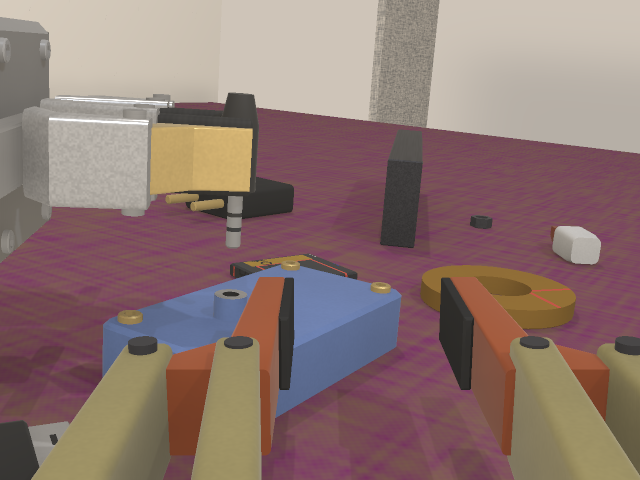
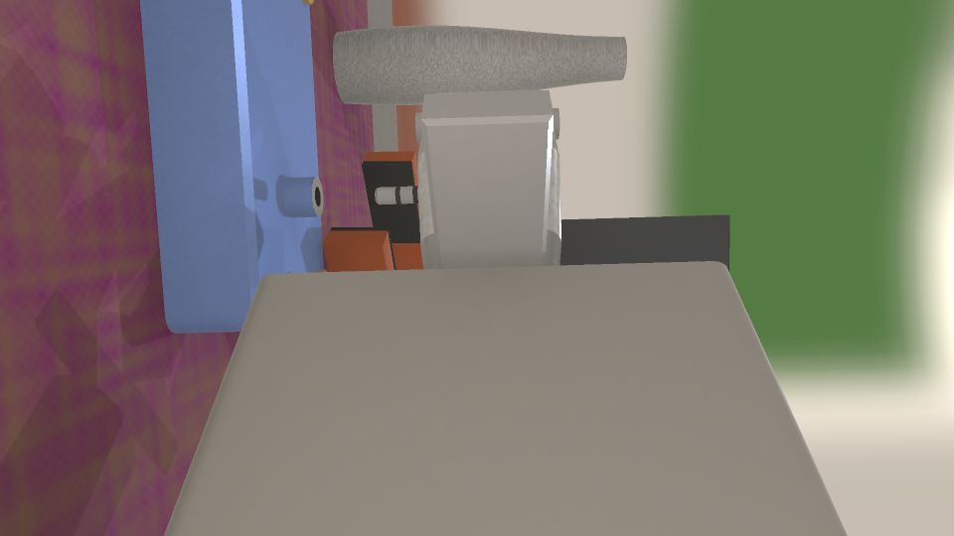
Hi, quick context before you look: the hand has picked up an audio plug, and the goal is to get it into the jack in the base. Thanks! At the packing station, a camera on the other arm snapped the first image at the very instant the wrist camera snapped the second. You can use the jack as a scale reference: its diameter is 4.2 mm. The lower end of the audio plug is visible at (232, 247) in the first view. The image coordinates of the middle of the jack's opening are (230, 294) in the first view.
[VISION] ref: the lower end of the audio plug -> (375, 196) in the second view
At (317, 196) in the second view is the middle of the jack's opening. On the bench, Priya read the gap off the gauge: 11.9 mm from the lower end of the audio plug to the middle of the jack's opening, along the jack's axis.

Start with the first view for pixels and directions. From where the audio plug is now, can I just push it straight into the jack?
Yes. It's lined up and straight, so slide it straight in.
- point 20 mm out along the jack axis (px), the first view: (234, 214)
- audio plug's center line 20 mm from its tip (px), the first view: (237, 164)
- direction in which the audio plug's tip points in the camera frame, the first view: [-0.08, 0.97, 0.23]
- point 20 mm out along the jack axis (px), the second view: (415, 193)
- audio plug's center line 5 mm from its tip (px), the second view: (400, 195)
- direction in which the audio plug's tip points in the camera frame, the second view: [-1.00, 0.03, 0.01]
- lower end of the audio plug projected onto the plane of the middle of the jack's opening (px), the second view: (317, 197)
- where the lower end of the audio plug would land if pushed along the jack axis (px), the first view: (230, 294)
